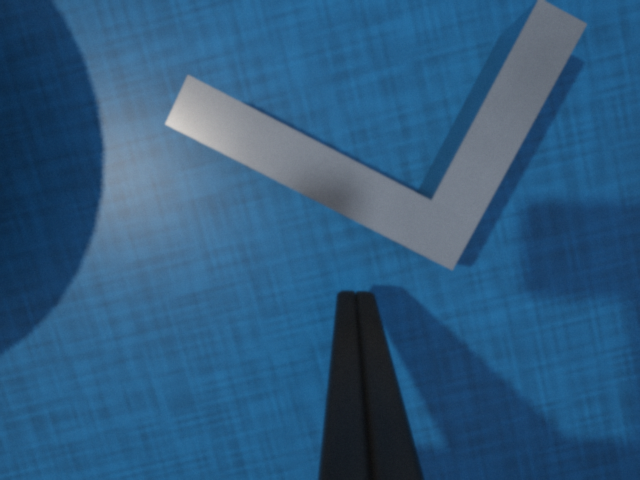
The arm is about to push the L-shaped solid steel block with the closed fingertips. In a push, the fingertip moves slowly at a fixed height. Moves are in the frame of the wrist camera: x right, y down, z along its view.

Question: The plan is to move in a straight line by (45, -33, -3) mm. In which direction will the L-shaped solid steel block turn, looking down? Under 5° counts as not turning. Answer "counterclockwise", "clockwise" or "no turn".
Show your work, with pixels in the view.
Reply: The push goes from (355, 294) to (499, 193).
In the view, it goes mostly right.
The center of mass is at (388, 156). Projected to the push's height, it's at (392, 153).
The push's line passes below the center of mass.
Pushing right, below the center of mass, turns it counterclockwise.
Answer: counterclockwise

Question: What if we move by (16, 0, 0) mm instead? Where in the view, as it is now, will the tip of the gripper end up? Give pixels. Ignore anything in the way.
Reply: (405, 294)

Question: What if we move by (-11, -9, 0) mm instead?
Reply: (322, 268)
